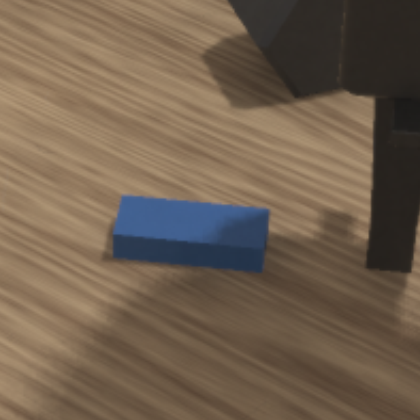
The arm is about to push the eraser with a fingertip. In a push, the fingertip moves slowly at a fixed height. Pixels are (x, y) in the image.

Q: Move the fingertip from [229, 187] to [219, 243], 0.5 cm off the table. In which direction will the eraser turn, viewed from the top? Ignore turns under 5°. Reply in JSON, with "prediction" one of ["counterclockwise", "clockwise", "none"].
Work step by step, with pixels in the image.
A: In the image, it goes mostly down.
The center of mass is at [191, 233].
The push's line passes right of the center of mass.
Pushing down, right of the center of mass, turns it clockwise.
Answer: {"prediction": "clockwise"}
